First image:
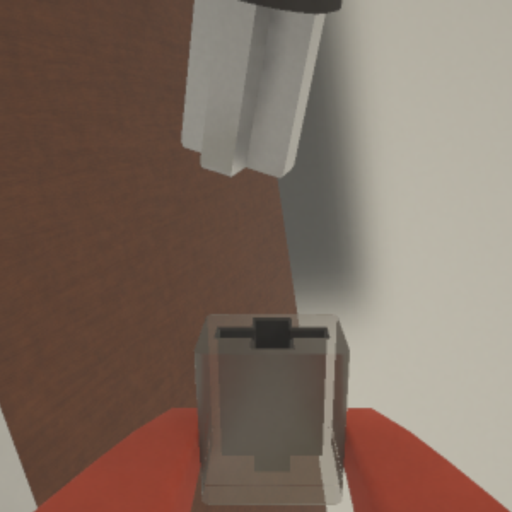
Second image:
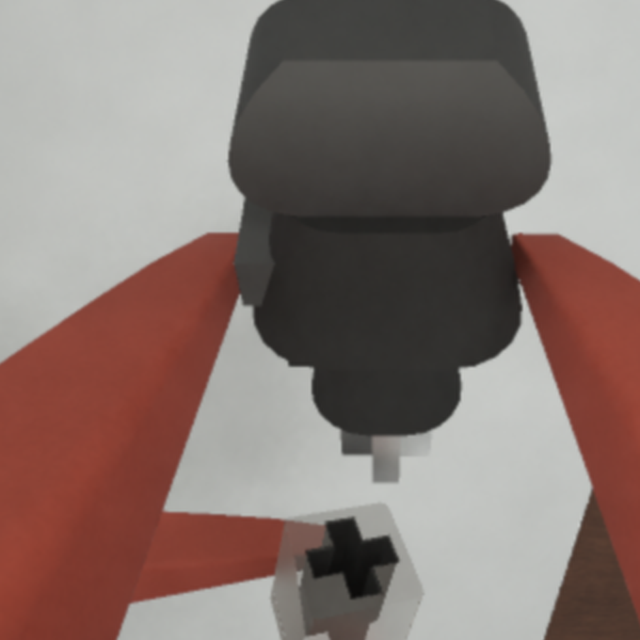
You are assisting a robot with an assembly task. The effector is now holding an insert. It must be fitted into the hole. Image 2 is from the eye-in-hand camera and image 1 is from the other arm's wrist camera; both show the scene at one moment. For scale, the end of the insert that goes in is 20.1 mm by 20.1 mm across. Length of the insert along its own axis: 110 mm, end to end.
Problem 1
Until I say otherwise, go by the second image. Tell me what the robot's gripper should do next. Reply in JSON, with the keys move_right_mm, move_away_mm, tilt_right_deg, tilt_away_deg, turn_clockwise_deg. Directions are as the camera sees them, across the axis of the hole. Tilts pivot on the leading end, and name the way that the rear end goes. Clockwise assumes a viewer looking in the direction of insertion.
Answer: {"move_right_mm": -0.5, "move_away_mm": -7.9, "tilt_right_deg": 7, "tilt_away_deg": 18, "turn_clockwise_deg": -18}
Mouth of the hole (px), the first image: (272, 332)
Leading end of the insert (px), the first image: (237, 158)
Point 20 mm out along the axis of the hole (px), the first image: (272, 227)
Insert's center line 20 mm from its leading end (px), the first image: (255, 34)
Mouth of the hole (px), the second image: (352, 556)
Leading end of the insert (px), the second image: (385, 444)
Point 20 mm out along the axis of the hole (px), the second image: (367, 502)
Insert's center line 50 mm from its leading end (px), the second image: (387, 313)
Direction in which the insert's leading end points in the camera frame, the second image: [0.00, 0.66, 0.76]
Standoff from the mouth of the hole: 32 mm
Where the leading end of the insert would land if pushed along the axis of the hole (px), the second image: (361, 531)
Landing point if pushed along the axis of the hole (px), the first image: (240, 325)

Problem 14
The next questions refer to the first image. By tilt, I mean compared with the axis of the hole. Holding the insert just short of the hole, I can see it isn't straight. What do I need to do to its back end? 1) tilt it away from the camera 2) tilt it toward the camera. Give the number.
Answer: 1

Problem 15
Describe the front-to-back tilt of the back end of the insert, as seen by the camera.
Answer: Leaning toward the camera
